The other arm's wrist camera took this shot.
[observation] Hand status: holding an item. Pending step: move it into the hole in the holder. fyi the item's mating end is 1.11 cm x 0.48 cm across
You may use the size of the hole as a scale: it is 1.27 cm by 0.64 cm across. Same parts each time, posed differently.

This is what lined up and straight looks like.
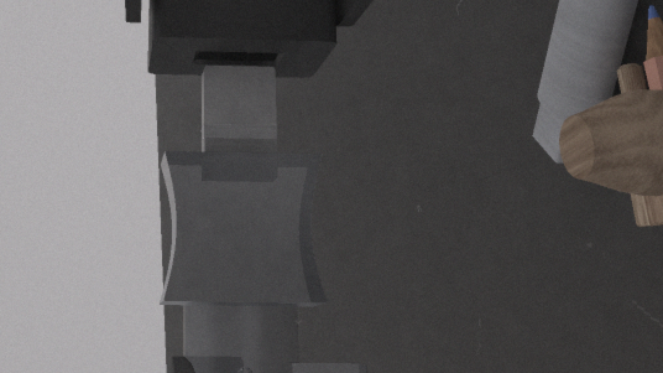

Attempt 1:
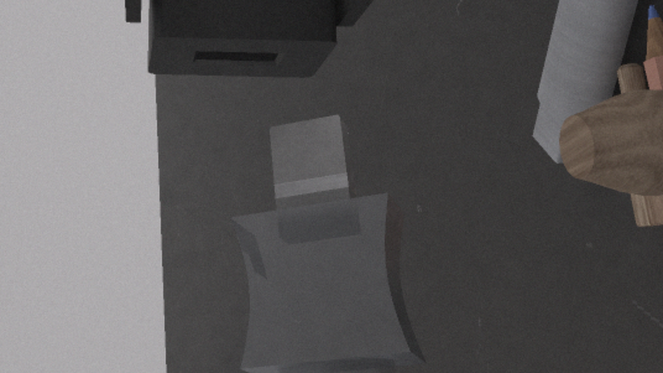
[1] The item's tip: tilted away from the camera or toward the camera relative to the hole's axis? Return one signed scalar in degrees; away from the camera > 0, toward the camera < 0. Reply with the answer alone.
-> 9
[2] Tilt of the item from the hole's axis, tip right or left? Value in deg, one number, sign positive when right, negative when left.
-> -4
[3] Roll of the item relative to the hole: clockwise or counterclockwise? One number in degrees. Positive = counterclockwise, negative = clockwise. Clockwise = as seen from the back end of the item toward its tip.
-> 26
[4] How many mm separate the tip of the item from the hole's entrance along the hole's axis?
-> 10.9 mm

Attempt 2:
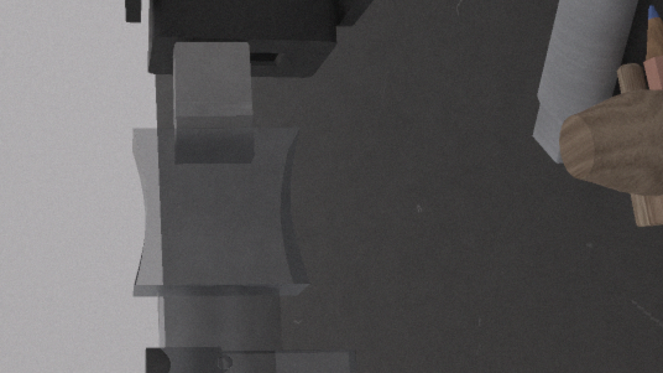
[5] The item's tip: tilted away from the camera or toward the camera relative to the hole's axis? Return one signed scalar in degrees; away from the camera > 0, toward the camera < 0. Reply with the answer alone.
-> 4
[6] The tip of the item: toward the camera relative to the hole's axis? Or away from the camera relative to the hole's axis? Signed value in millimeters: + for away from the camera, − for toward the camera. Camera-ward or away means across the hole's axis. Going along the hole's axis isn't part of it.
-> -8.9
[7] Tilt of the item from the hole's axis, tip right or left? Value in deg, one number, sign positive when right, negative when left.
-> -2
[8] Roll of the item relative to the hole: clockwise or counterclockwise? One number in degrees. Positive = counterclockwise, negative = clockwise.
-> 1
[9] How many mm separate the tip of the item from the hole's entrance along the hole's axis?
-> 0.7 mm

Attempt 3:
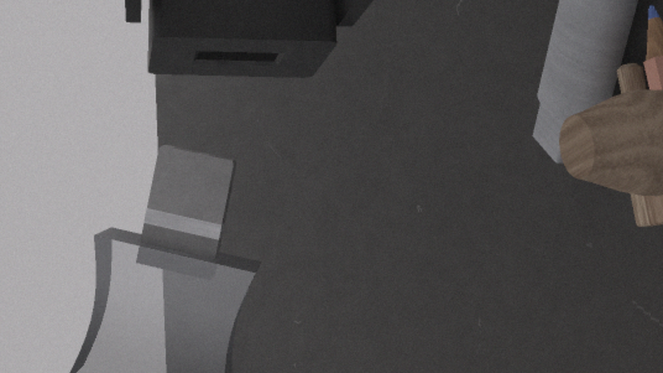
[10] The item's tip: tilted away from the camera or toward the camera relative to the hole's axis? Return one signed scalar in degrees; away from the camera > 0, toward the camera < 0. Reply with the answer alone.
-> -14
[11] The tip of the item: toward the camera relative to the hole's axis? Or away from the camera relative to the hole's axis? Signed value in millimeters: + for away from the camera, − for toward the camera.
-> -7.8
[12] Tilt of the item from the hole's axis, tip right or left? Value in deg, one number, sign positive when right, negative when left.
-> 12
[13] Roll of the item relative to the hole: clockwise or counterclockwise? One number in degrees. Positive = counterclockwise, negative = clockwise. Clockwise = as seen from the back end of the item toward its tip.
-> 12
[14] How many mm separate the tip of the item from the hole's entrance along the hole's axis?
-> 16.5 mm

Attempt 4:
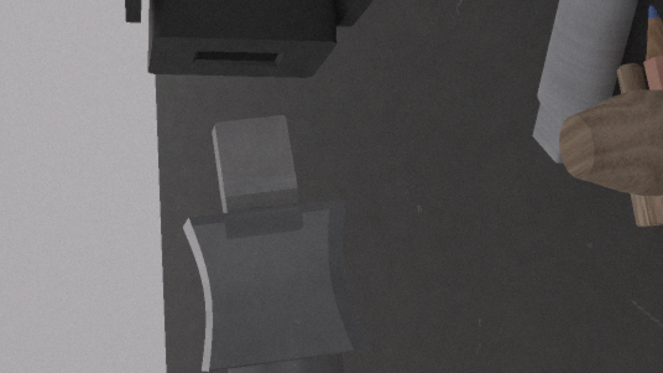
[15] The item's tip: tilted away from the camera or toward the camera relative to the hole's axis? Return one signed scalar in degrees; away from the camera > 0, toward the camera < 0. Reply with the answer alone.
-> -1
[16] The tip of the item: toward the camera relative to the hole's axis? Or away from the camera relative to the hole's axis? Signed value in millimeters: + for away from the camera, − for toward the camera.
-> 0.7
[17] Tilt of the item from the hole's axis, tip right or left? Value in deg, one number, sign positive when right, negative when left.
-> -8
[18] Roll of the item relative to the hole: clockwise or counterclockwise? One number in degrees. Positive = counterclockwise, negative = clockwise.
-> 0
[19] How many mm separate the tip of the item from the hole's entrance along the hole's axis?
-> 10.0 mm

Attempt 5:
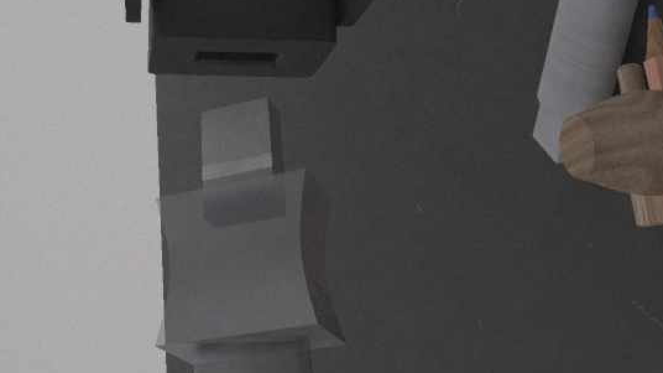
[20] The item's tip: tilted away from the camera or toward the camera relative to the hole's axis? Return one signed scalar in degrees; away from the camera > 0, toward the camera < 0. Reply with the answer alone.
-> 14
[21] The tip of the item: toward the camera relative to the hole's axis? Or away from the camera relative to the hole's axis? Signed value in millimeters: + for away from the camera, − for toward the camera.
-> -1.8
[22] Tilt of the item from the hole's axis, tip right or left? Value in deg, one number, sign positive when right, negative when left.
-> -2
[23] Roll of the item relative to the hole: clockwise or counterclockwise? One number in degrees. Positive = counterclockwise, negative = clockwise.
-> 30
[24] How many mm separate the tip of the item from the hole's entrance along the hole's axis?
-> 8.8 mm

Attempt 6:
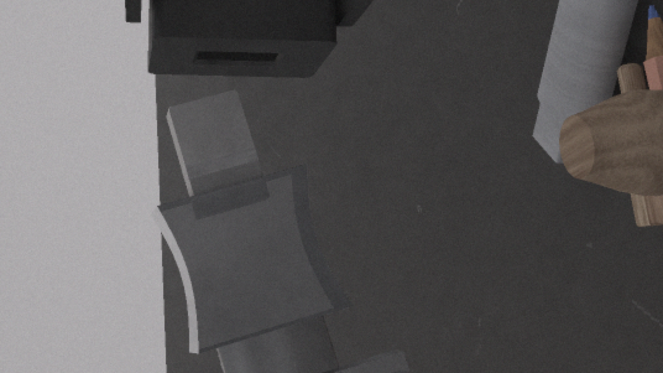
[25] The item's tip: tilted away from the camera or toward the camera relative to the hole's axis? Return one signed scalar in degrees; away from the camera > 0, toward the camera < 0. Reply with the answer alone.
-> -4
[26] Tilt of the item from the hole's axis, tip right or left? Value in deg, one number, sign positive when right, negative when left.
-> -16
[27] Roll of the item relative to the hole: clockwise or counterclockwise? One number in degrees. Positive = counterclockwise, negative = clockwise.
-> -2
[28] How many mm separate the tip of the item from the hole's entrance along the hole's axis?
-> 6.9 mm
